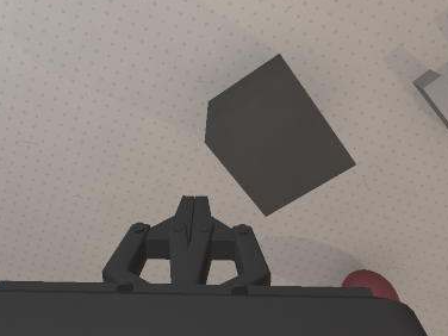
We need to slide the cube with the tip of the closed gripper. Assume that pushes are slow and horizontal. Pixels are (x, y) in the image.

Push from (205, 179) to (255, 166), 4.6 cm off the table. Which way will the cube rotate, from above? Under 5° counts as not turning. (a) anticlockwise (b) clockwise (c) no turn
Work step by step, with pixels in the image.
In the image, it goes mostly right.
The center of mass is at (273, 129). Projected to the push's height, it's at (276, 138).
The push's line passes below the center of mass.
Pushing right, below the center of mass, turns it counterclockwise.
Answer: a
